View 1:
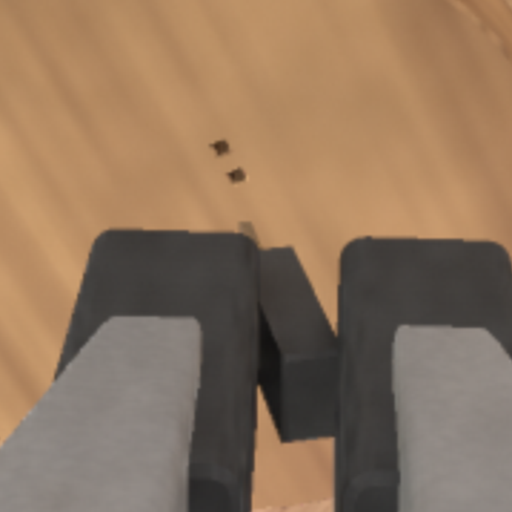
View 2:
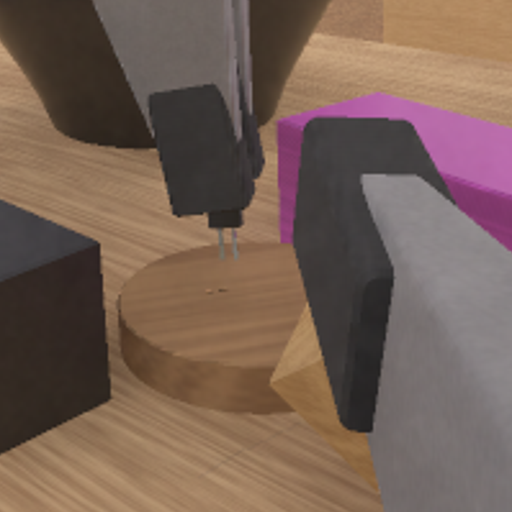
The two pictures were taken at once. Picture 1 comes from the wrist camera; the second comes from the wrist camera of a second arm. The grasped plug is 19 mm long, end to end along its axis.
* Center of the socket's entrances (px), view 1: (229, 162)
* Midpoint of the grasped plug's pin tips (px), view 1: (245, 243)
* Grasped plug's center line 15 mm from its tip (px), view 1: (295, 361)
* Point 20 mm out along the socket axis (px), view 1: (212, 338)
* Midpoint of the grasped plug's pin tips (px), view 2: (229, 259)
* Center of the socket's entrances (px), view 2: (216, 291)
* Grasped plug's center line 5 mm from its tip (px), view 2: (227, 233)
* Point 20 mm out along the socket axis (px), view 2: (212, 193)
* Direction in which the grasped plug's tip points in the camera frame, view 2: [0.10, 1.00, 0.00]
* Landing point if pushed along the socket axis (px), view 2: (230, 288)
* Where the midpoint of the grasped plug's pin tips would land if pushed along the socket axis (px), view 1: (248, 193)
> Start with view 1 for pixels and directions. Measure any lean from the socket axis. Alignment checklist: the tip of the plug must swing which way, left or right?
right
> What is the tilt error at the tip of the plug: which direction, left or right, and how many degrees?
Left, 14°
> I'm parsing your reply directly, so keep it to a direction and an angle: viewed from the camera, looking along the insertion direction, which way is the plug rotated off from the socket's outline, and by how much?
clockwise 26°
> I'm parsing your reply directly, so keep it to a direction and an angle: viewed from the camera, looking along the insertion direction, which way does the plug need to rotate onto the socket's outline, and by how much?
counterclockwise 26°
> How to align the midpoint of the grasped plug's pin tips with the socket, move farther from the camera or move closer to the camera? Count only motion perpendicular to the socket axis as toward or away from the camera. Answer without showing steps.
Closer
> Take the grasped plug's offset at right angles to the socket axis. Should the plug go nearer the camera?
Yes
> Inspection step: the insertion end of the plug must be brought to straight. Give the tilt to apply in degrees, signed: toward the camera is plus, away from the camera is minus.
7°
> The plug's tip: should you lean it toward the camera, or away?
toward
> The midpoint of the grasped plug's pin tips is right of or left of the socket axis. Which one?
Right
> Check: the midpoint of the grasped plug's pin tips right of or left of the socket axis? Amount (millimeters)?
Right, 1.5 mm
